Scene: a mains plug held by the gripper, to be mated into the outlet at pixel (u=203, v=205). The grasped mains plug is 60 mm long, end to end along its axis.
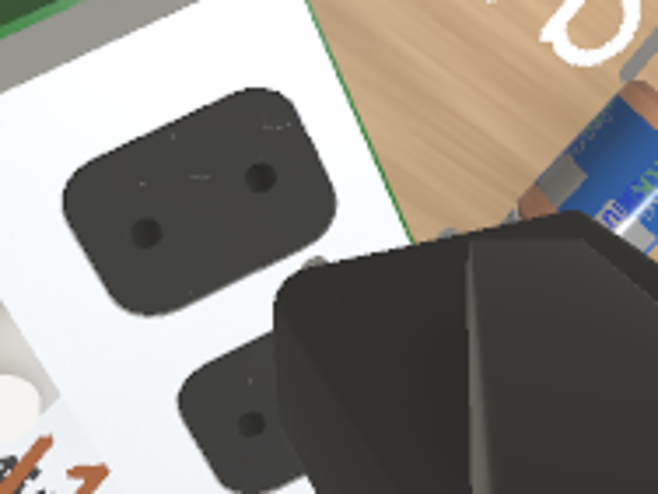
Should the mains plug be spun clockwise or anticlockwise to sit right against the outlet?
anticlockwise
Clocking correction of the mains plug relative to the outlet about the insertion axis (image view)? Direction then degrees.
CCW 22.0 deg
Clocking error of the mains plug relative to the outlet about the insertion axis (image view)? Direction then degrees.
CW 22.0 deg
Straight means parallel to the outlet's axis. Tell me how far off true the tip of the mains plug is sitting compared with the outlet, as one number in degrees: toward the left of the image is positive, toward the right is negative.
9.7°
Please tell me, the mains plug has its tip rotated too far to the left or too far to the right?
Too far to the left.
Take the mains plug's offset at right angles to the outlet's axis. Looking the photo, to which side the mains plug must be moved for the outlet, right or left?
Left
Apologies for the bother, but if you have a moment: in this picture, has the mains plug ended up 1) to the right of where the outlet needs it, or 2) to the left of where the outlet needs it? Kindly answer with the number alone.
1
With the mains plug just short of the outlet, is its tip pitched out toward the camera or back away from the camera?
Back away from the camera
